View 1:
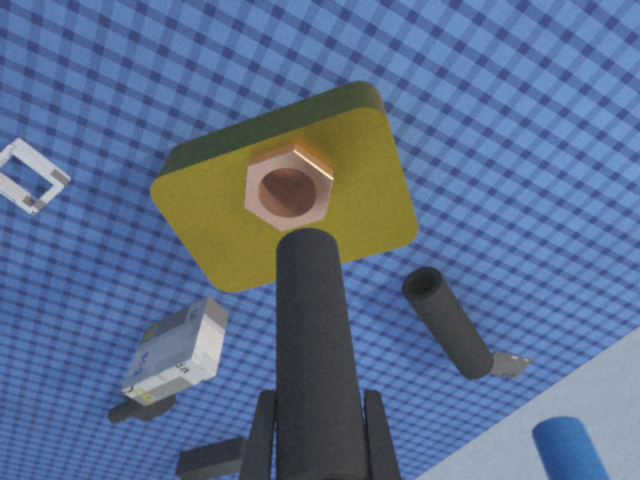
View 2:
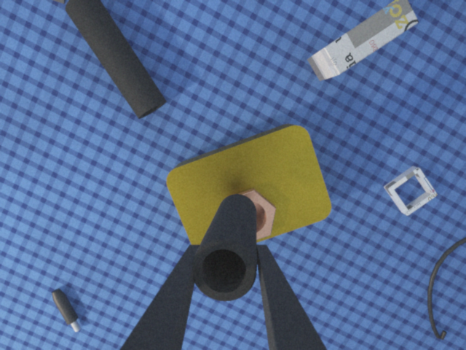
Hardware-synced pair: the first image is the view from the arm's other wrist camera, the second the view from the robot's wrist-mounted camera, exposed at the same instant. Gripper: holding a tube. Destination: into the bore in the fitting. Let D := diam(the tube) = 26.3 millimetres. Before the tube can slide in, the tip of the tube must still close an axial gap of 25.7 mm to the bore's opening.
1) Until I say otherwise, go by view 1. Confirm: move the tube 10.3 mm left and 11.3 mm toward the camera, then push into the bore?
No. Swing the tube's rear end 4 degrees left and 3 degrees toward the camera, pivoting on its tip. Then make that move, and push it straight in.
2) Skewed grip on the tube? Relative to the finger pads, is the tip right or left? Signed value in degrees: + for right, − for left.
-4
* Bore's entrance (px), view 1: (287, 193)
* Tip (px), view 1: (307, 251)
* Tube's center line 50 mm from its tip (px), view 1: (314, 352)
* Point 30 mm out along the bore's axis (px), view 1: (283, 234)
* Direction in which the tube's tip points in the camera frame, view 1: [-0.07, -0.67, 0.74]
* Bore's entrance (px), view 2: (249, 217)
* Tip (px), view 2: (237, 213)
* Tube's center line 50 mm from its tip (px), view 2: (231, 236)
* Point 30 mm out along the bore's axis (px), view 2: (251, 232)
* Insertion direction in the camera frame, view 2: [0.00, -0.19, 0.98]
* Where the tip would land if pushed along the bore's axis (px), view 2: (236, 202)
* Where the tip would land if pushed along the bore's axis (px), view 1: (308, 216)
